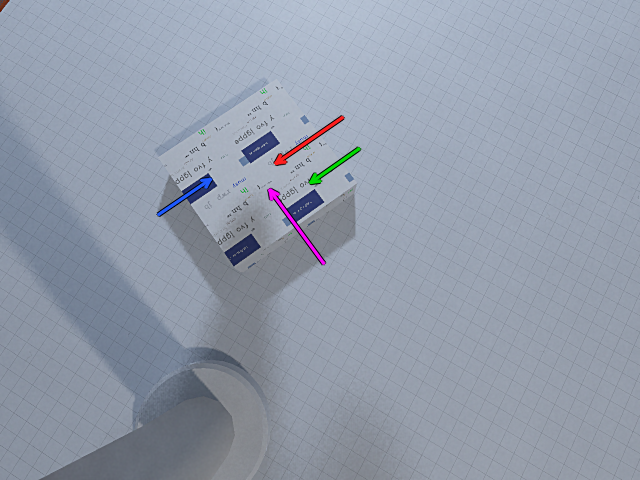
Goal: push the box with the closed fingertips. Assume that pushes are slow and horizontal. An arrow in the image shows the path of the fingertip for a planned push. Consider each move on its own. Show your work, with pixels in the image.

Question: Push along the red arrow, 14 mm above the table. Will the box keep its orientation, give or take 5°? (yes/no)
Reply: Center of mass: (259, 175)
Path: (342, 117) to (276, 163)
The line of the push goes through the center of mass.
That leaves almost no lever to turn it.
Answer: yes

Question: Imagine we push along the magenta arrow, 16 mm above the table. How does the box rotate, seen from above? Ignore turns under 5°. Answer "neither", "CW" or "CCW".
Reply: Center of mass: (259, 175)
Path: (323, 263) to (270, 190)
The line of the push goes through the center of mass.
That leaves almost no lever to turn it.
Answer: neither
